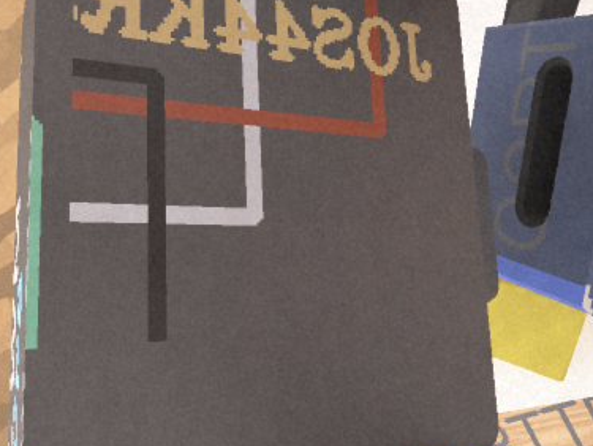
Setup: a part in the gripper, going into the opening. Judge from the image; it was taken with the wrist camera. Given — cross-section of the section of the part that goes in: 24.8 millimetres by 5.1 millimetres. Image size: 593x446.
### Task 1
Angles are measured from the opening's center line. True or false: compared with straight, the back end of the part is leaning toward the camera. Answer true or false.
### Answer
true
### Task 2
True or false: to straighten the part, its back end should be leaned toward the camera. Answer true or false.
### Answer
false
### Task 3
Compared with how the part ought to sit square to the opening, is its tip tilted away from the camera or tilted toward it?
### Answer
Away from the camera
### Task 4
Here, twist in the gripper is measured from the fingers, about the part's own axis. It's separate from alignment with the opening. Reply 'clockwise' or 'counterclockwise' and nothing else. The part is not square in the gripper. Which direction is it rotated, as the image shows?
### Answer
counterclockwise
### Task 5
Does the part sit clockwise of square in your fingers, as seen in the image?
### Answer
No
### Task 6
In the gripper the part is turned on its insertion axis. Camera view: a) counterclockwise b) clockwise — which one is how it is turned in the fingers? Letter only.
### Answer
a
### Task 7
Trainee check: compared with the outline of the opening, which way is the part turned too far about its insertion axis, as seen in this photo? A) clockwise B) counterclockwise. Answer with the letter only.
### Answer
B
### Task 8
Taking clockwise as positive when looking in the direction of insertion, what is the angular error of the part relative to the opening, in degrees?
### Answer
-20.1°
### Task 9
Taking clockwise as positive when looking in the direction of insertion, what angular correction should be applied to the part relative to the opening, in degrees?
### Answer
20.1°
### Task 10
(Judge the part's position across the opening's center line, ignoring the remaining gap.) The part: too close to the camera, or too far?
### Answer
Too far
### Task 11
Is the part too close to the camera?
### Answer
No.
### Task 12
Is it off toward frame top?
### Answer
No
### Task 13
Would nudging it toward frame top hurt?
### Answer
No
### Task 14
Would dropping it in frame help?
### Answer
No
